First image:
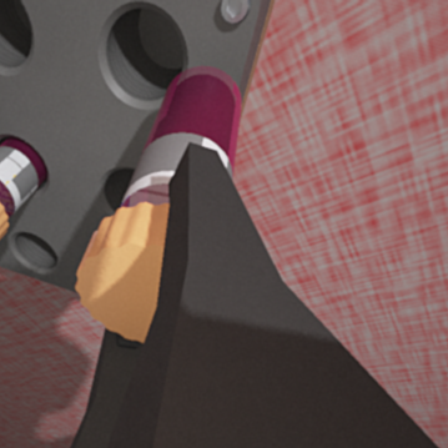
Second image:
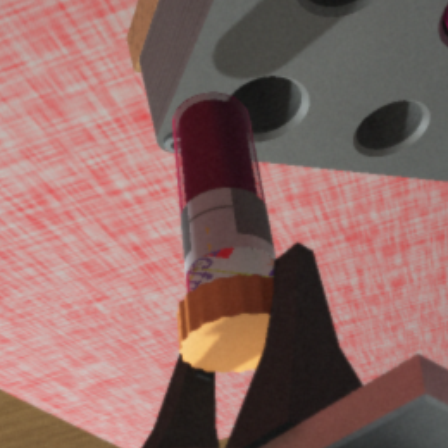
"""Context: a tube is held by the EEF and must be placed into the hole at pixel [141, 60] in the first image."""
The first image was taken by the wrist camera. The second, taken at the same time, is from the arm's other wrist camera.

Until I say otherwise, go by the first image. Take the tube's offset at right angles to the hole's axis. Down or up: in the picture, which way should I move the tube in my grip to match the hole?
up
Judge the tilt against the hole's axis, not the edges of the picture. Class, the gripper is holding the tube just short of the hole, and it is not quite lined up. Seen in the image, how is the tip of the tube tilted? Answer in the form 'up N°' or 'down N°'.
up 2°
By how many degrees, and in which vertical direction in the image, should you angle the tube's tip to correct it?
2° down
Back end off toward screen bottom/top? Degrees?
Toward screen bottom, 2°
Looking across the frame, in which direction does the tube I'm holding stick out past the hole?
To the right.
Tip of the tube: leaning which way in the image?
Left
